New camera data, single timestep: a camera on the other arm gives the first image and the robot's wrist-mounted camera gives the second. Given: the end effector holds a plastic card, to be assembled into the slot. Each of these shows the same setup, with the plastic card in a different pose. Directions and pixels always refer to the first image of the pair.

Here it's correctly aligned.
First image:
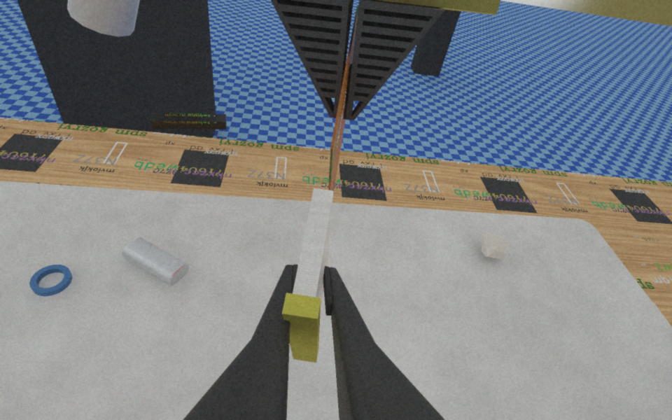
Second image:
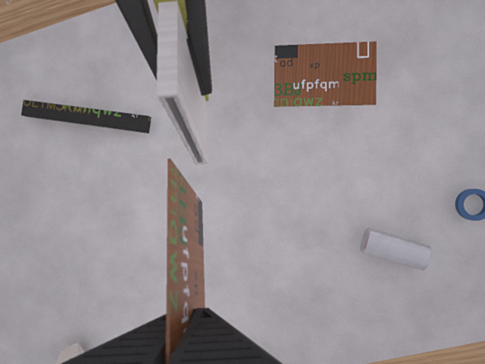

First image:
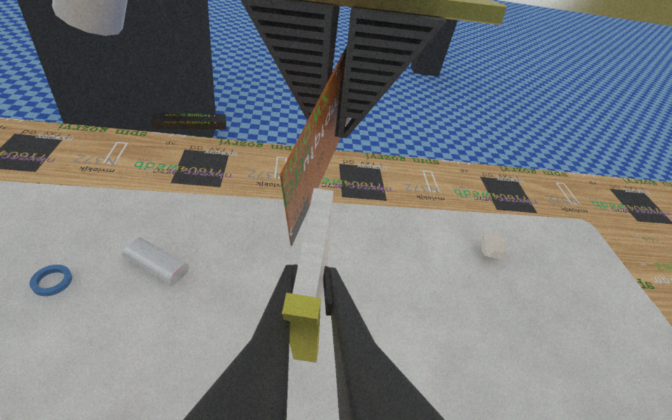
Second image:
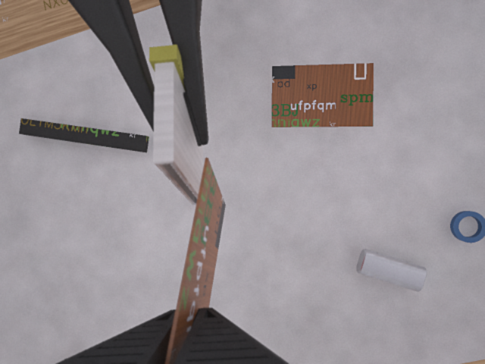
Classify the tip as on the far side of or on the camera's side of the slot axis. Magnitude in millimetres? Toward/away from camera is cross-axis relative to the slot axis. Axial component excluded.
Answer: 4.2 mm to the camera's side

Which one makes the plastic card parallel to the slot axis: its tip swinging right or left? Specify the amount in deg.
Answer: 11 degrees right
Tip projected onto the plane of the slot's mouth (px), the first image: [285, 220]

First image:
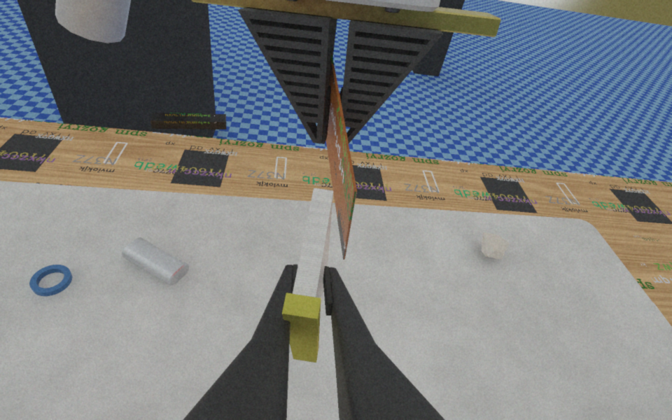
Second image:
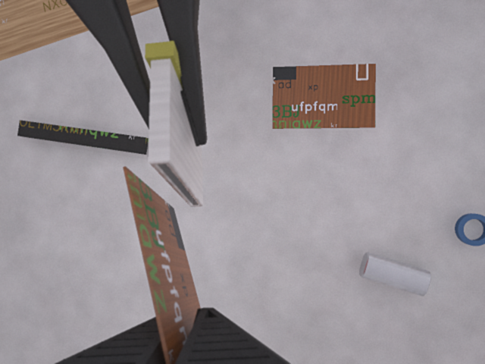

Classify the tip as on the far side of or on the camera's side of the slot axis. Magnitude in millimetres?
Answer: 3.3 mm to the camera's side

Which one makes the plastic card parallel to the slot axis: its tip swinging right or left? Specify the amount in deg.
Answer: 15 degrees left
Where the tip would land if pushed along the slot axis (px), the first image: [348, 232]

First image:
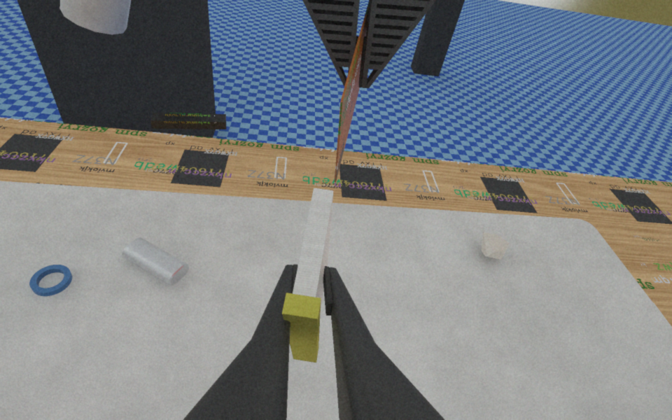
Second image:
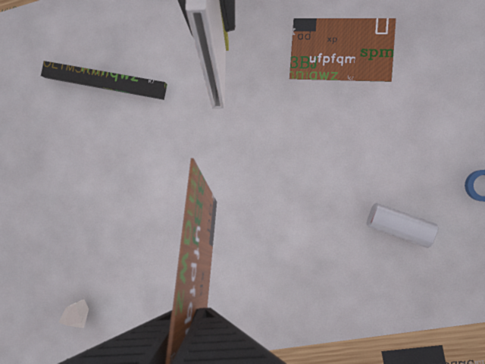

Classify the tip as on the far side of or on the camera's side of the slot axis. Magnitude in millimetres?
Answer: 3.9 mm to the far side

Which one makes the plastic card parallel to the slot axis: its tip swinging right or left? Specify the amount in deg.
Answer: 4 degrees right
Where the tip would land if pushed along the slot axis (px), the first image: [322, 237]

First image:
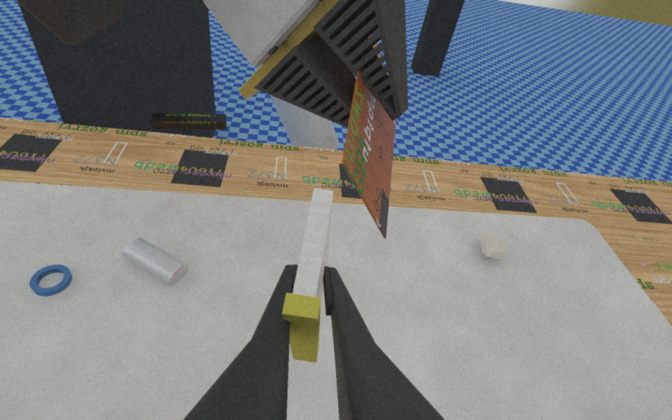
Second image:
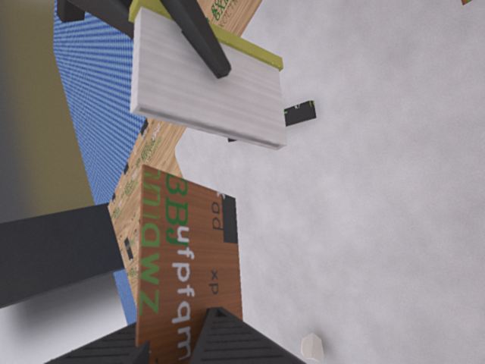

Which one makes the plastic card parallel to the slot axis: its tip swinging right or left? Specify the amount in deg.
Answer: 1 degree right
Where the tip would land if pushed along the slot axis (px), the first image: [363, 238]

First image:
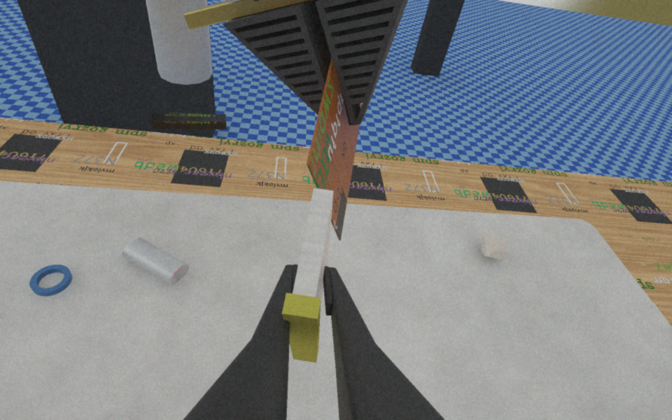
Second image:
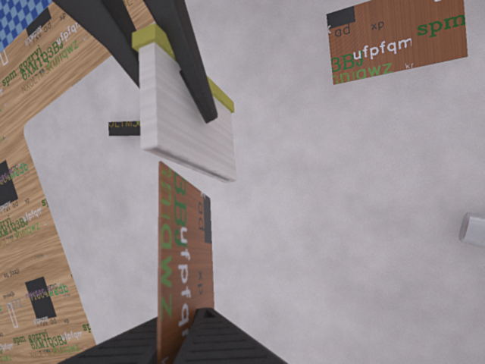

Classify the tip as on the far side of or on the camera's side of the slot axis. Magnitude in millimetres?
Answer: 6.6 mm to the camera's side

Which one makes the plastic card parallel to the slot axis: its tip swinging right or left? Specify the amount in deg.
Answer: 1 degree right
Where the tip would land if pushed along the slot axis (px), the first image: [323, 224]
